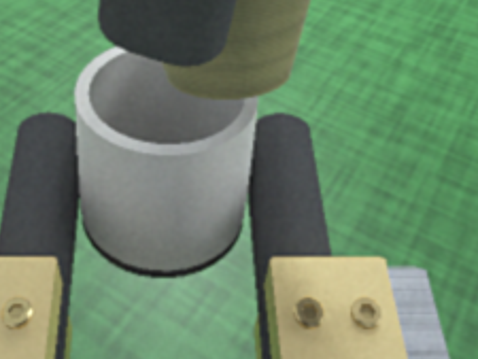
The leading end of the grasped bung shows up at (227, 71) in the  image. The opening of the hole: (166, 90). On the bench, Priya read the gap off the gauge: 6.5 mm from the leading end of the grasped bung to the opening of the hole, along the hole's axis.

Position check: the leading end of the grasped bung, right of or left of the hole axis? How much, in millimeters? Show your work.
Leading end at (227, 71), hole at (166, 90)
Gap along the axis ≈ 6.5 mm
Pushed straight in, it lands at (225, 102)
Its miss has a component of 58.9 px right
Scale that way ≈ 5.98 px/mm
Offset = 58.9 / 5.98 = 9.8 mm
=> 9.8 mm right

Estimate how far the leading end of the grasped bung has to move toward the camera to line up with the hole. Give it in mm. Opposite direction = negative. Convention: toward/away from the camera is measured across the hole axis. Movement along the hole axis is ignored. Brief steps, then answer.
Leading end at (227, 71), hole at (166, 90)
Gap along the axis ≈ 6.5 mm
Pushed straight in, it lands at (225, 102)
Its miss has a component of 8.7 px toward the camera
Scale that way ≈ 3.81 px/mm
Offset = 8.7 / 3.81 = 2.3 mm
=> -2.3

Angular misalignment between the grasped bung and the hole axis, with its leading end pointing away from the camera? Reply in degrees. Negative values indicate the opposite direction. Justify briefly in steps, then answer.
If it were straight, the grasped bung would be seen about 53° from end-on
It's seen about 65° from end-on
Its back end leans 65 - 53 = 12° away from the camera, so its leading end points toward the camera
=> -12

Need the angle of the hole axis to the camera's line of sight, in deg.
51

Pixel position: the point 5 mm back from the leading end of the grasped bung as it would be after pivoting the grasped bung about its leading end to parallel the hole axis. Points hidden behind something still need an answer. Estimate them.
(230, 45)
